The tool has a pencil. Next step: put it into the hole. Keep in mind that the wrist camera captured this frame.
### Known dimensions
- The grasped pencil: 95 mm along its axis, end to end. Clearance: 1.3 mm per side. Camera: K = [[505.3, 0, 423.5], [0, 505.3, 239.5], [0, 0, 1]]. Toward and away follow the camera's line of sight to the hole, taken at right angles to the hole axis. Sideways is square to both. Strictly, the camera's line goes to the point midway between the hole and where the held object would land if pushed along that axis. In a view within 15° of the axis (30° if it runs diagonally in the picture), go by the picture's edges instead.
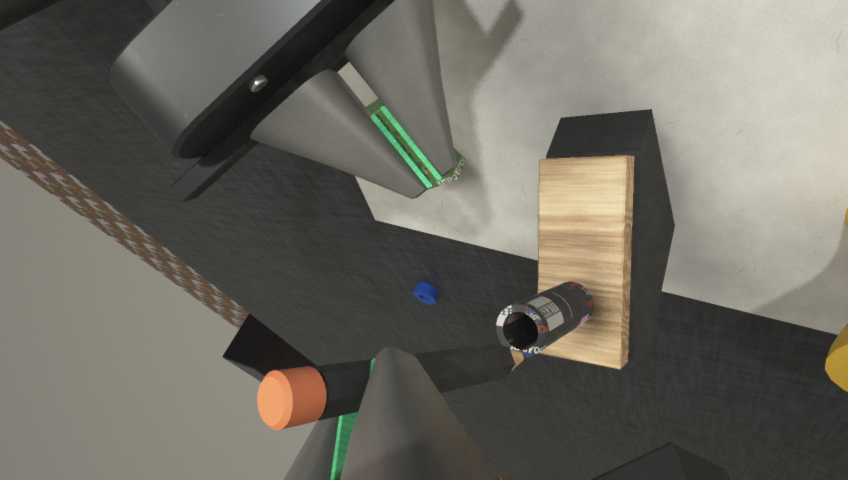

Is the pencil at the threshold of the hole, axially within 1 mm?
No
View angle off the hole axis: 30.1°
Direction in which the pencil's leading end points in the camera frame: [0.64, 0.09, 0.76]
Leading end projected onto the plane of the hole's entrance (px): x=534, y=350
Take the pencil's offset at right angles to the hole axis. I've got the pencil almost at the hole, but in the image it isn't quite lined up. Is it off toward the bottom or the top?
bottom
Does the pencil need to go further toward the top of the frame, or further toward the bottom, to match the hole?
Further toward the top
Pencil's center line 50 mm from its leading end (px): x=427, y=373
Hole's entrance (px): x=520, y=330
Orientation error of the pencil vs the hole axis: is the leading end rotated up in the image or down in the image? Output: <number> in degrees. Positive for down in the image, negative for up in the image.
10.5
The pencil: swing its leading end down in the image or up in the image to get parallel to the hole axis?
Up
